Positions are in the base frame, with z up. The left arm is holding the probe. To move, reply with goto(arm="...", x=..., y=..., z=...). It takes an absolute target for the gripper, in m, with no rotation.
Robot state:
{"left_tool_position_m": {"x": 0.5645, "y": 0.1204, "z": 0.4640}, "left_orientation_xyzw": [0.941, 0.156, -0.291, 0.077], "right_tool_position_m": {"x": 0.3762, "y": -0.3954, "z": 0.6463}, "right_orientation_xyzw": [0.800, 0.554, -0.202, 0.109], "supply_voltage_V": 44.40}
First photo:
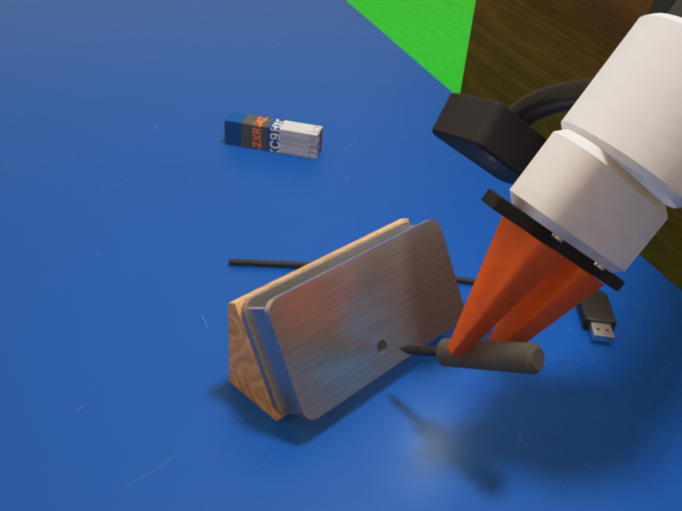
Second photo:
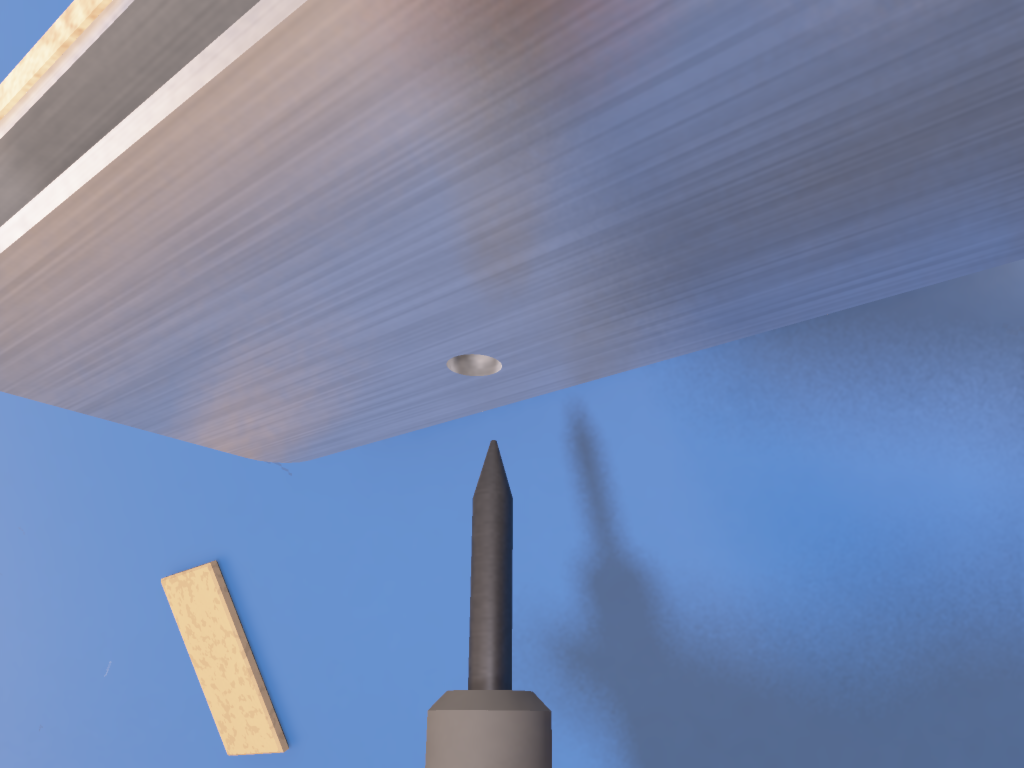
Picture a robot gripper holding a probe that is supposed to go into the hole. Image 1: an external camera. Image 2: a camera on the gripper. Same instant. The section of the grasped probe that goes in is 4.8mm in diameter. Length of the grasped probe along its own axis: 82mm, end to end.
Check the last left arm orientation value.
[0.941, 0.156, -0.291, 0.077]
